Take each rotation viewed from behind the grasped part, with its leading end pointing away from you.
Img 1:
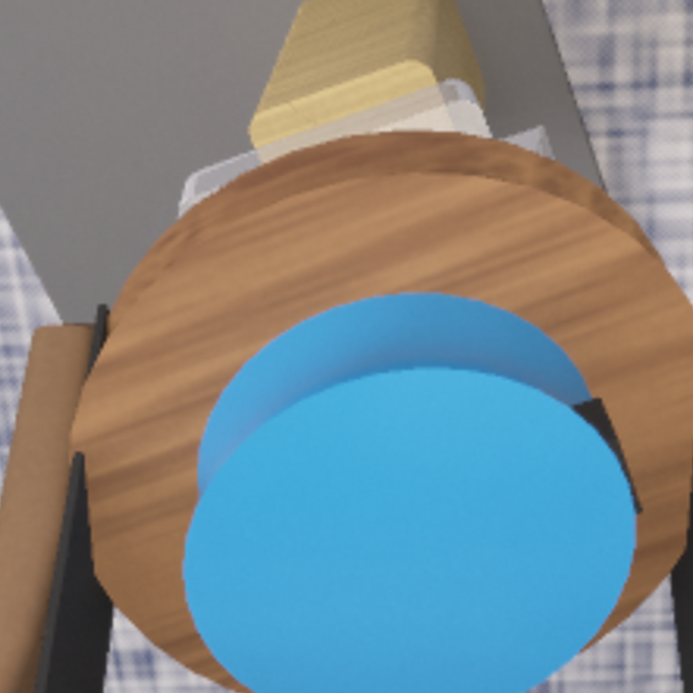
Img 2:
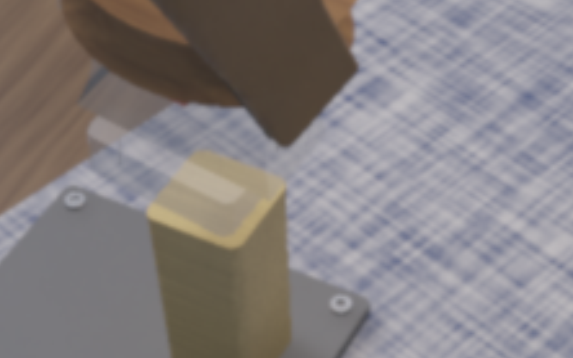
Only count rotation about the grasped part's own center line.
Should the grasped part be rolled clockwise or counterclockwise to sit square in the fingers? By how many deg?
Clockwise, 20°

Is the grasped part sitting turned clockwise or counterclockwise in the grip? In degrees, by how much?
Counterclockwise, 20°
